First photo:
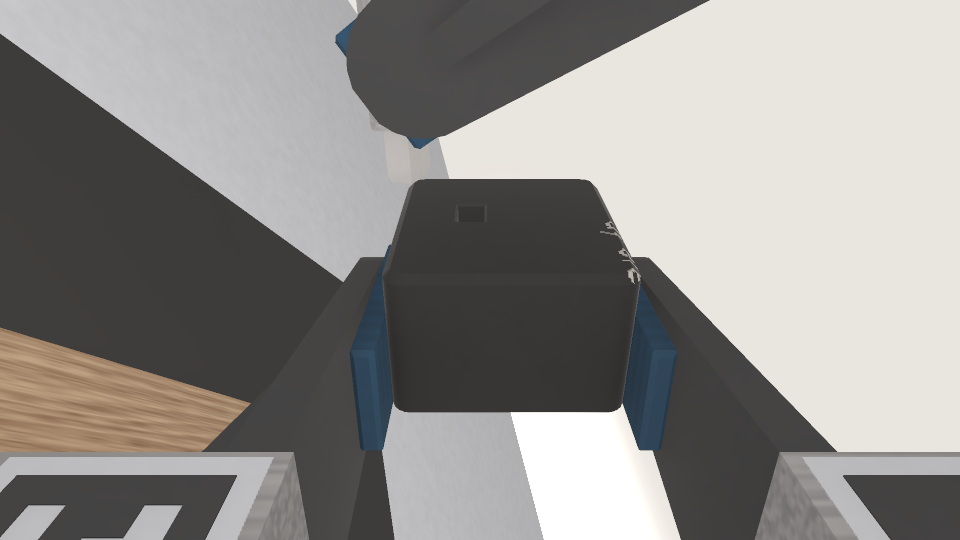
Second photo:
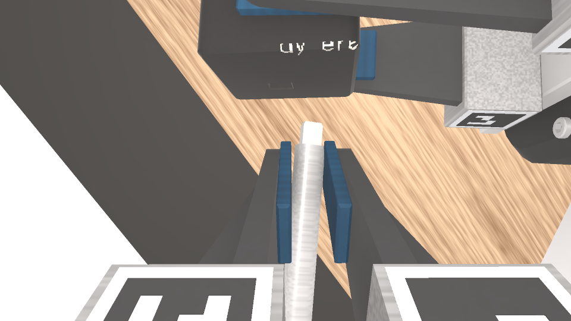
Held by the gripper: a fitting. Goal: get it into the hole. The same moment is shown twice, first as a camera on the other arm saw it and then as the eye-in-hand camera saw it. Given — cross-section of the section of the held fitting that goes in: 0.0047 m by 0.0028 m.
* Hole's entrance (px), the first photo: (471,212)
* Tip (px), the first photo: (410,178)
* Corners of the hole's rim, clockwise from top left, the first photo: (458,204), (484,204), (484,221), (456,221)
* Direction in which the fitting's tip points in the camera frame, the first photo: [0.04, 0.91, 0.41]
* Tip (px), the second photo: (312,122)
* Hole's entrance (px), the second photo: (280,86)
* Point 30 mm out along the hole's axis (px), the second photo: (276,219)
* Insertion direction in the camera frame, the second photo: [0.02, -0.99, 0.16]
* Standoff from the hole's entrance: 6.9 mm
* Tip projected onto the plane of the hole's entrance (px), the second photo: (312,95)
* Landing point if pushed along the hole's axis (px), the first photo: (413,235)
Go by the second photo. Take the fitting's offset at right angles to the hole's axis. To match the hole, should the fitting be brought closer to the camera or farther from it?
Closer
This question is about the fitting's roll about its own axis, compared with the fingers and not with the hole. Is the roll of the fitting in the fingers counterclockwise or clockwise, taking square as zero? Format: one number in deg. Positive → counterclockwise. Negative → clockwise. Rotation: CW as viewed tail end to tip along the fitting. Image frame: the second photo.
-14
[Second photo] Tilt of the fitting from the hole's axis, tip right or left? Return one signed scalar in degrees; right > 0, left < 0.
4
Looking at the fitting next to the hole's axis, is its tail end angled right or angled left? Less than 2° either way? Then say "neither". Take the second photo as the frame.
Left
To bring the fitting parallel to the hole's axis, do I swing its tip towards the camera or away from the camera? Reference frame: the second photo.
Away
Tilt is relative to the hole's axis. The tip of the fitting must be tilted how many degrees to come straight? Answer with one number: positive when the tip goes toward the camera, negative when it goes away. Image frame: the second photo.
-3°
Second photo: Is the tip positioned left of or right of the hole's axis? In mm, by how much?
7.6 mm right
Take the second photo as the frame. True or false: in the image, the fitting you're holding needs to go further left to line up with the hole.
True
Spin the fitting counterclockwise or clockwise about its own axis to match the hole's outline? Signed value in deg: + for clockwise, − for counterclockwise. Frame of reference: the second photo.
-21
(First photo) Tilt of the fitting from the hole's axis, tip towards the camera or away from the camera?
Towards
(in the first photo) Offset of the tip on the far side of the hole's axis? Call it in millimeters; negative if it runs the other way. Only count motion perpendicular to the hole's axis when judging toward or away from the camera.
-6.5
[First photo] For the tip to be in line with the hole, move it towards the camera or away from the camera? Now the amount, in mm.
6.5 mm away
